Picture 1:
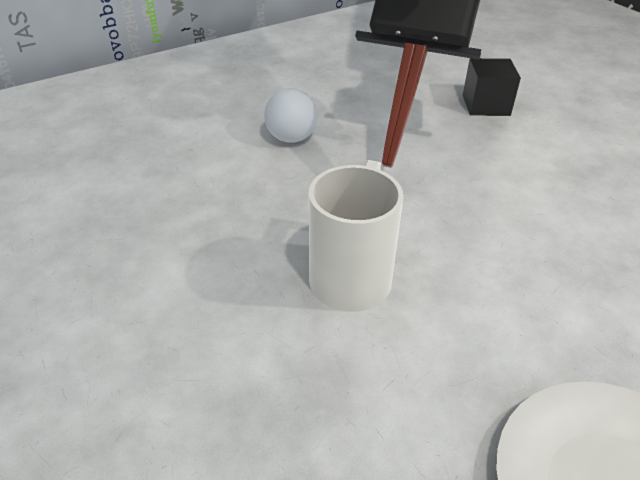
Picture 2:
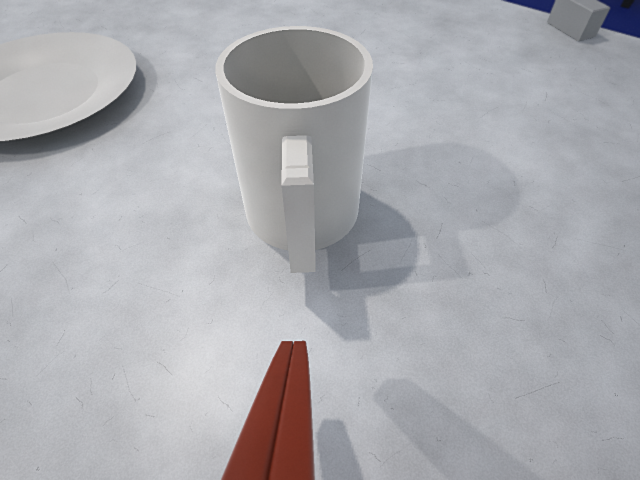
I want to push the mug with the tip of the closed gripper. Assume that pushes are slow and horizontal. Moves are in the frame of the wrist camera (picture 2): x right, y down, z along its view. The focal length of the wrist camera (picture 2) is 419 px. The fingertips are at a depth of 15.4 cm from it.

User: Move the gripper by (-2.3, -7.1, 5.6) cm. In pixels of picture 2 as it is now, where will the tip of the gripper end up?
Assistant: (256, 182)

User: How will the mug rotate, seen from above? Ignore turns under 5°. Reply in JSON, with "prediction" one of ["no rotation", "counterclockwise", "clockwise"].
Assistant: {"prediction": "clockwise"}

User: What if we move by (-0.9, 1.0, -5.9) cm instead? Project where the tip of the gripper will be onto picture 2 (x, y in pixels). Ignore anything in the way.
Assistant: (237, 467)

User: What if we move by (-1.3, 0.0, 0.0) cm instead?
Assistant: (258, 354)

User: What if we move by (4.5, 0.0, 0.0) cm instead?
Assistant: (416, 354)

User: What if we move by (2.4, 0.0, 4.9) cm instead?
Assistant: (349, 326)

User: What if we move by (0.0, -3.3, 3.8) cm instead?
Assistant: (299, 259)

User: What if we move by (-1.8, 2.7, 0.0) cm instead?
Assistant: (246, 428)
